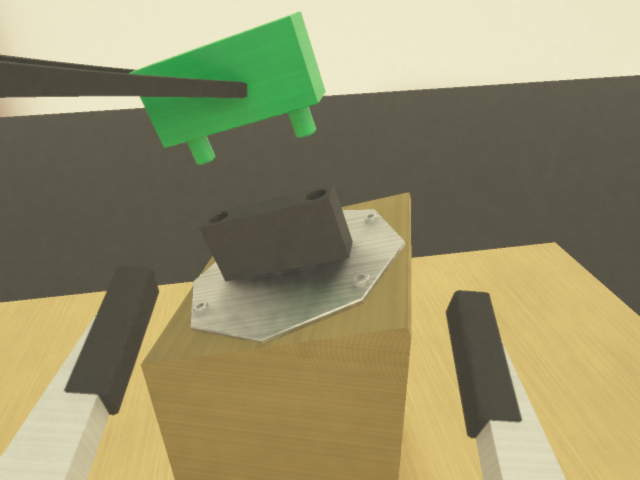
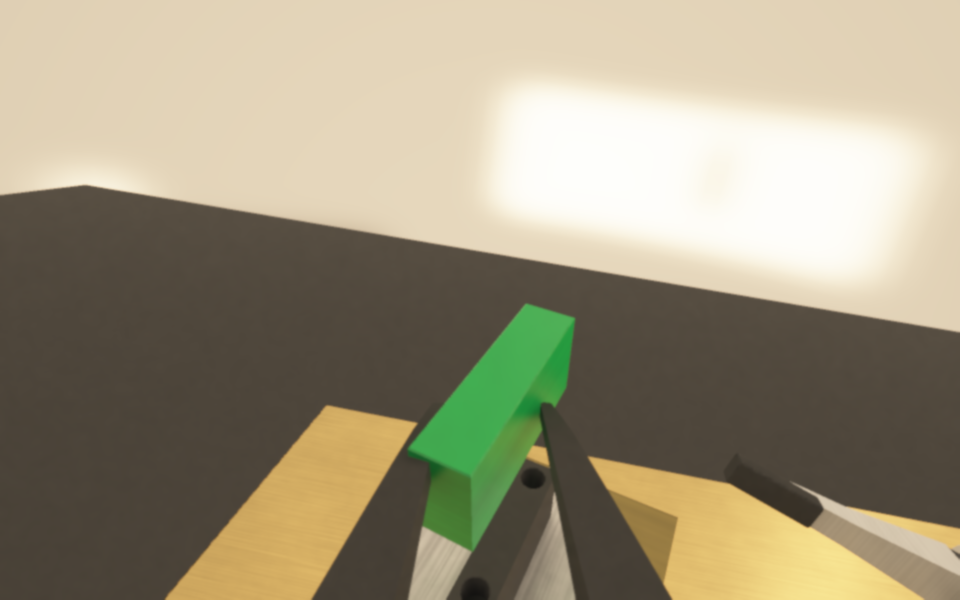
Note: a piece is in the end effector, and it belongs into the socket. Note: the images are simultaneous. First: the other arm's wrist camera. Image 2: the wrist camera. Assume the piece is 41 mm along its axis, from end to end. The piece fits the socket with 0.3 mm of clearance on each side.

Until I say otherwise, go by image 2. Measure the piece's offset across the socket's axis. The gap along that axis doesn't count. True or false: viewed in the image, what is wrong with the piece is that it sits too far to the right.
False
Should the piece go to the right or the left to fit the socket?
It should go to the right.
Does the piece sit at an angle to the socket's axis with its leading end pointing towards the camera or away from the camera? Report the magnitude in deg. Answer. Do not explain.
0°
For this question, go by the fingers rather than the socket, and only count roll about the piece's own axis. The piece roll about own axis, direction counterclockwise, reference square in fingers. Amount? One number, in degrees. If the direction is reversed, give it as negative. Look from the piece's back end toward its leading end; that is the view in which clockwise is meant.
-27
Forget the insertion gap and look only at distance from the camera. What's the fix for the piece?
Move it toward the camera.
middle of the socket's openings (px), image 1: (265, 206)
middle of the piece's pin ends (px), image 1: (254, 147)
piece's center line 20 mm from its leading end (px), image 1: (235, 98)
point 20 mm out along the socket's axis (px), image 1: (247, 162)
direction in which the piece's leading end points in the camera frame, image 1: [0.31, 0.84, 0.44]
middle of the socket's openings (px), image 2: (506, 529)
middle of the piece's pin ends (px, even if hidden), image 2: (500, 471)
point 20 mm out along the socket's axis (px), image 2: (508, 492)
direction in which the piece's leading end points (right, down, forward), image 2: [-0.01, 0.82, 0.57]
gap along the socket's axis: 23.4 mm
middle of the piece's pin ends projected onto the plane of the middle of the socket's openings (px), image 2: (499, 515)
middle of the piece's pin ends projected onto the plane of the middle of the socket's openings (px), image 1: (275, 199)
